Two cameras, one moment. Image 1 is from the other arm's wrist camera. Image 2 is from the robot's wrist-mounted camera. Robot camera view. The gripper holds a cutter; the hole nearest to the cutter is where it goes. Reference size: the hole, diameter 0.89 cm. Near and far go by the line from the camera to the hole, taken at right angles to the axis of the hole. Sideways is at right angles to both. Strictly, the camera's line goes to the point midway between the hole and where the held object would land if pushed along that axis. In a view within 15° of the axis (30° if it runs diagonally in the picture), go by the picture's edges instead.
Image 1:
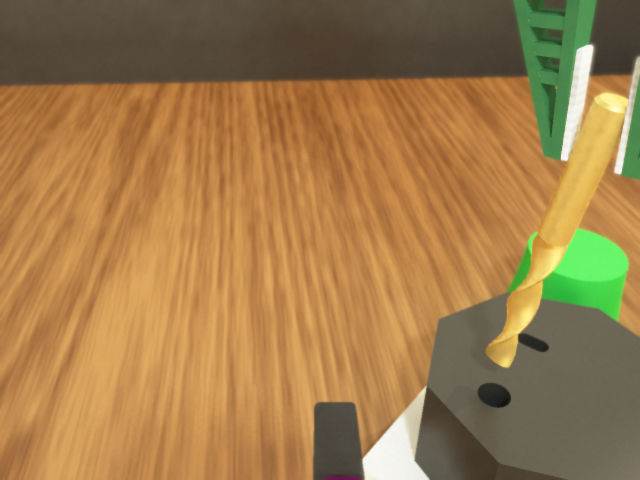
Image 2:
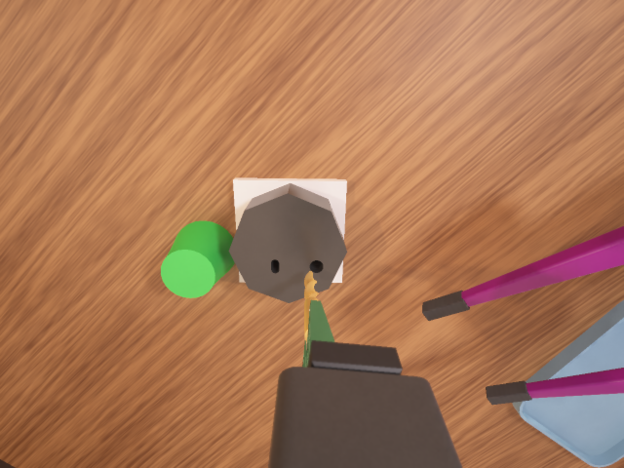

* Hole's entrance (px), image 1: (494,394)
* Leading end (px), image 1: (497,358)
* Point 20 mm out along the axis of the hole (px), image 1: (508,339)
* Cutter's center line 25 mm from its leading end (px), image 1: (528,291)
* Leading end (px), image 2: (310,276)
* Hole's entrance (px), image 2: (316,266)
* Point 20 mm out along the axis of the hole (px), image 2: (317,281)
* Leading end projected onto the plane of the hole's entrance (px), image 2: (310,270)
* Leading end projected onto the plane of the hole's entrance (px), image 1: (491,381)
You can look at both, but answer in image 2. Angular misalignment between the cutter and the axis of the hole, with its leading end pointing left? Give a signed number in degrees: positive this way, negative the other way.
+0.8
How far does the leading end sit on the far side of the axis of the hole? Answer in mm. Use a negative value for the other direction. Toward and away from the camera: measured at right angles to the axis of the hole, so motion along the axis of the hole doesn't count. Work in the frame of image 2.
+2
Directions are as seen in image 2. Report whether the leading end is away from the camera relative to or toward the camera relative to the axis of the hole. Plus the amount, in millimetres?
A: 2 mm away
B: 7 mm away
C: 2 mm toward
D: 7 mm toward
A
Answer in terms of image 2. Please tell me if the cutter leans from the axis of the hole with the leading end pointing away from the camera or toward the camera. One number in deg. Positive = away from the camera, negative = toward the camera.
+7.7
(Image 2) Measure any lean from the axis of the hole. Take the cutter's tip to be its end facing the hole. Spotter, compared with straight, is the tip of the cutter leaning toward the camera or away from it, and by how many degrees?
Away from the camera, 7.7°
